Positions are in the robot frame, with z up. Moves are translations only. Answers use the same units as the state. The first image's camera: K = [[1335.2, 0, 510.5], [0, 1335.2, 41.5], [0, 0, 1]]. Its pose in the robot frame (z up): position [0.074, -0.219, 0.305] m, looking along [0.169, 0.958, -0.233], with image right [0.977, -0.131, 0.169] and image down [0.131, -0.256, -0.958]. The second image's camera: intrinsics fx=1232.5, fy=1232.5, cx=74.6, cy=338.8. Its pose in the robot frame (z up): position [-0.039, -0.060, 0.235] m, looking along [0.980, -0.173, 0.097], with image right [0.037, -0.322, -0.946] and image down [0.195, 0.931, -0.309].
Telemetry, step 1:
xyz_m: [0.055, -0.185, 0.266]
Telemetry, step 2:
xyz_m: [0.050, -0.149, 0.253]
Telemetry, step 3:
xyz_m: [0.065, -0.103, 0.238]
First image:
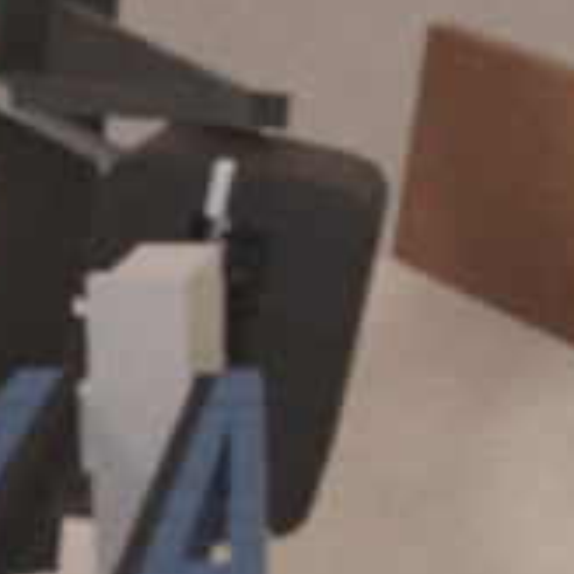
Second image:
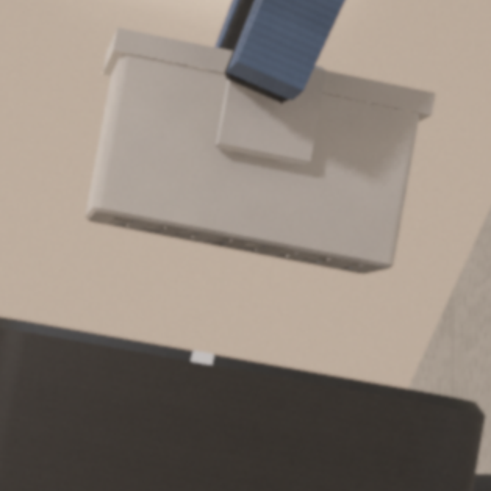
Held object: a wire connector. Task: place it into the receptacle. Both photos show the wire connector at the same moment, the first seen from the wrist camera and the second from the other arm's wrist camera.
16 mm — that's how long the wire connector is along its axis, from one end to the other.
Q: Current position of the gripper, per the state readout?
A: [0.065, -0.103, 0.238]
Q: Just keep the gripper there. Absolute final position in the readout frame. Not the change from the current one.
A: [0.065, -0.103, 0.238]
